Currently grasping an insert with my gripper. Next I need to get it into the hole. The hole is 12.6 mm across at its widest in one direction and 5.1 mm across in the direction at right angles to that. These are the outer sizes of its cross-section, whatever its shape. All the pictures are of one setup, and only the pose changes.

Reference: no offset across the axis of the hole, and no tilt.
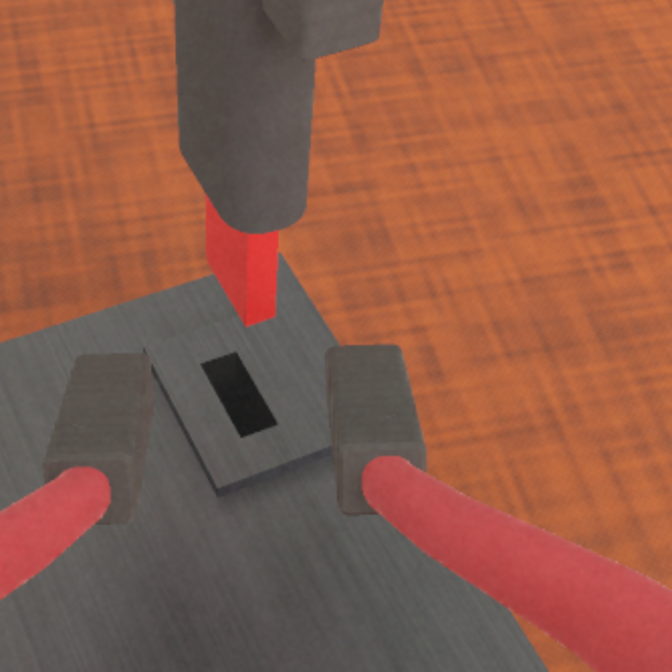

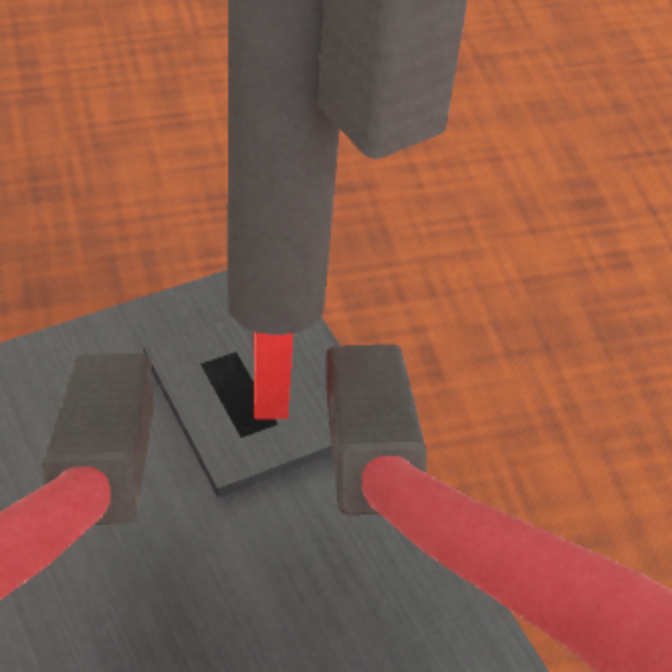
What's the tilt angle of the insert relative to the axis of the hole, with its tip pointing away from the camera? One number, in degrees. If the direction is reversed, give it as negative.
0
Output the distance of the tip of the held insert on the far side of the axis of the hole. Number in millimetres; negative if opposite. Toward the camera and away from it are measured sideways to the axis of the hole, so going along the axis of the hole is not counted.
-13.1
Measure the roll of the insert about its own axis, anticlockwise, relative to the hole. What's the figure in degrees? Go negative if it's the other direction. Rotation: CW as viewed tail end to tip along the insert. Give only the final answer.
-24
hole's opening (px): (238, 393)
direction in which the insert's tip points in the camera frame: [-0.04, 0.64, 0.77]

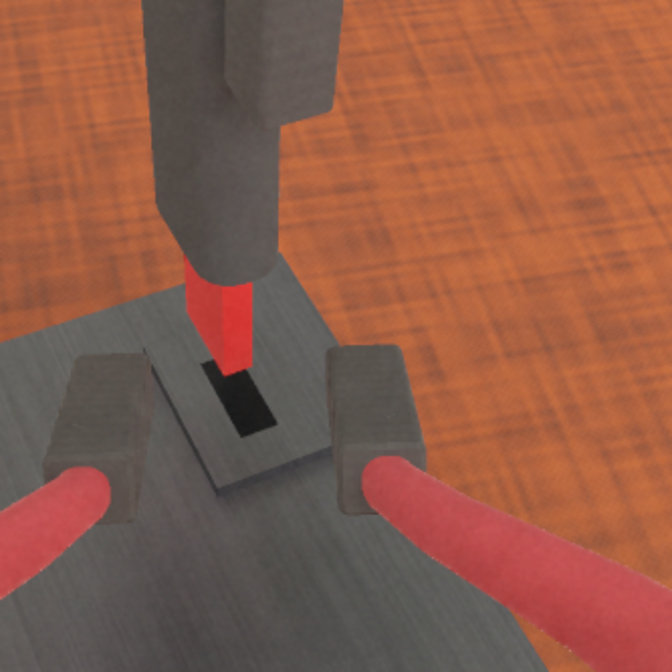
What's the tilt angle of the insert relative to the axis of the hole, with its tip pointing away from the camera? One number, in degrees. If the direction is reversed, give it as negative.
-2
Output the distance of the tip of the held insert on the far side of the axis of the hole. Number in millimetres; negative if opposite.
-1.2
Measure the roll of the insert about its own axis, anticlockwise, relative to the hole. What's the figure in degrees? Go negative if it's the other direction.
0
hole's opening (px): (238, 393)
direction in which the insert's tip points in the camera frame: [-0.02, 0.67, 0.74]

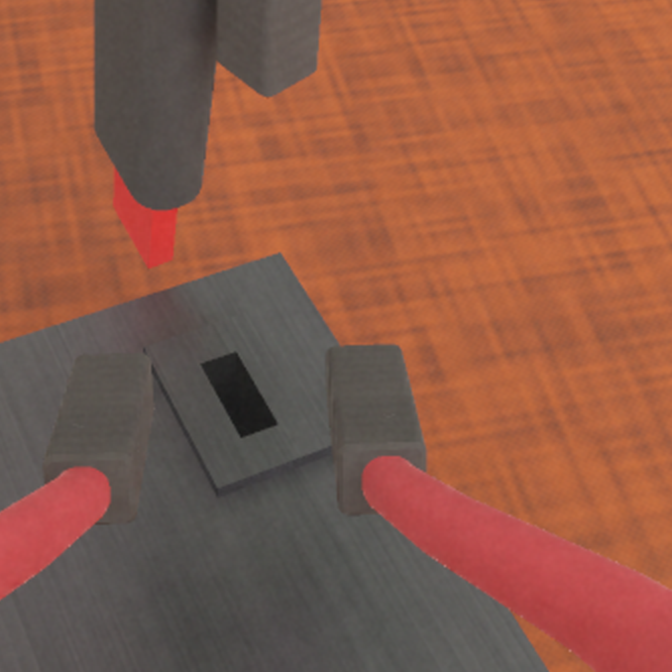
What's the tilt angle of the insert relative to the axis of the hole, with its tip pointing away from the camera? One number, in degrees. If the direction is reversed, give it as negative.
10
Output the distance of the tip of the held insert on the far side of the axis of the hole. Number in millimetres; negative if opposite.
26.2
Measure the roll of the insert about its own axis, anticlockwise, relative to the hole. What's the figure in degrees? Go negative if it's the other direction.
4
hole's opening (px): (238, 393)
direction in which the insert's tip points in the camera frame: [-0.13, 0.50, 0.86]

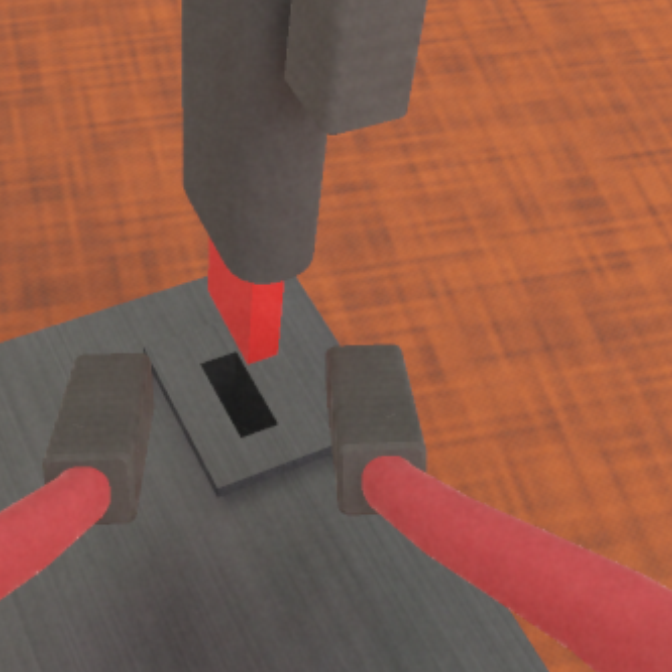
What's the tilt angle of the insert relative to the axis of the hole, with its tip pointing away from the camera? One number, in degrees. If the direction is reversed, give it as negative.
3
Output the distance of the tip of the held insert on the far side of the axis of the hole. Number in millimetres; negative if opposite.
-5.5
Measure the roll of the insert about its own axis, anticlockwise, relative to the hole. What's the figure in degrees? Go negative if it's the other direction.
0
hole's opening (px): (238, 393)
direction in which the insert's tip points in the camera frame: [-0.06, 0.59, 0.80]

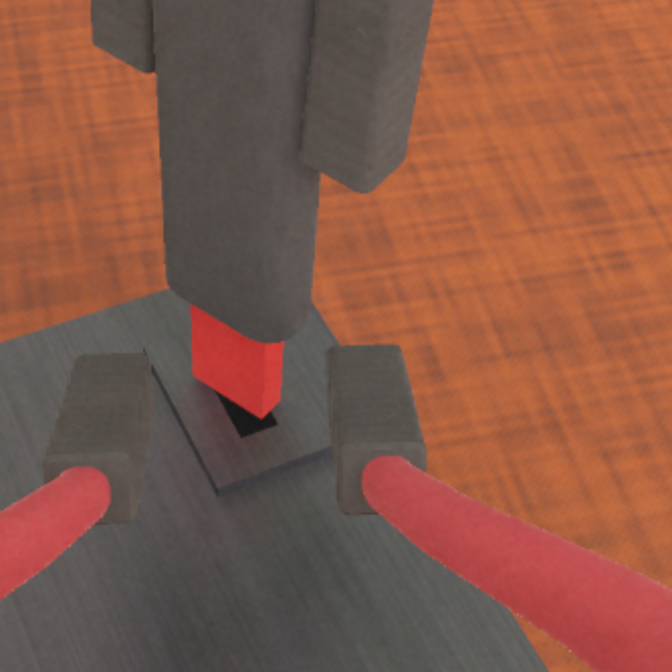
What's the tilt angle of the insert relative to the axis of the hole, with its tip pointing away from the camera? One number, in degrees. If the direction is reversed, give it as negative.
0
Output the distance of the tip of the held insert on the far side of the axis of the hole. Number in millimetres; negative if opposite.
0.6
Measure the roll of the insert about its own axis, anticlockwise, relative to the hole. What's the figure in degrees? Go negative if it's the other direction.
28
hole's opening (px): (238, 393)
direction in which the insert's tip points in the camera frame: [-0.04, 0.64, 0.77]

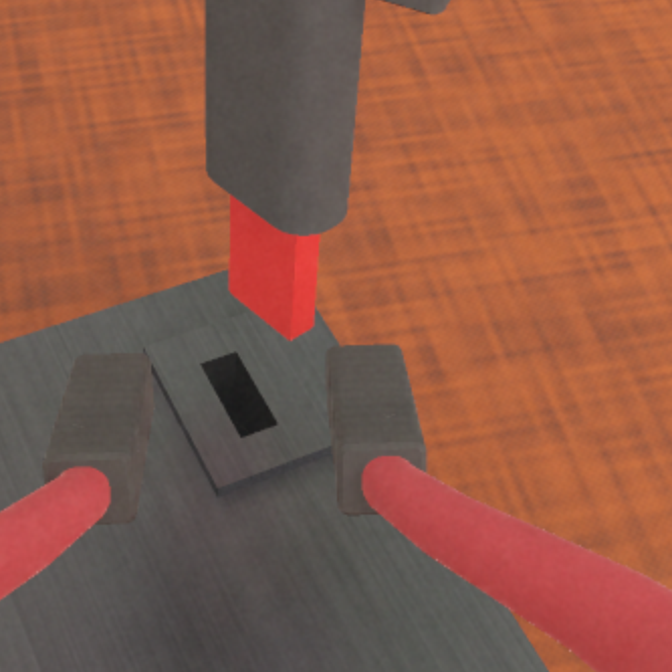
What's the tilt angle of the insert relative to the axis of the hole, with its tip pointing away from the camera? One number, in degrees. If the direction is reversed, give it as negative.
-7
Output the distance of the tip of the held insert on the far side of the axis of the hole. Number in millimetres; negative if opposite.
2.1
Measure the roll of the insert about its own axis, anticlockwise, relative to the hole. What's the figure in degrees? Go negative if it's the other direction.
16
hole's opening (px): (238, 393)
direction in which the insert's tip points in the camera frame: [-0.04, 0.73, 0.68]
